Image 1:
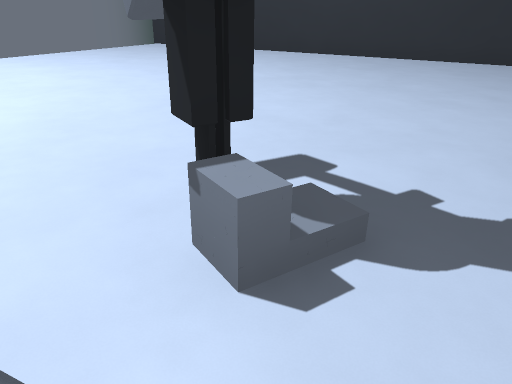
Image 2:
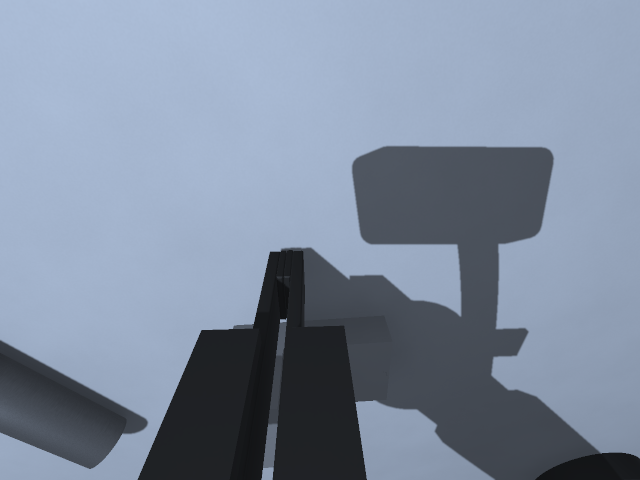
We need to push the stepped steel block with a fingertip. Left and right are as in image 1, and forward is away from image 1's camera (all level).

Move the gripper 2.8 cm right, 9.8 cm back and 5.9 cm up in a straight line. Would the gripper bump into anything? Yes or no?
Yes
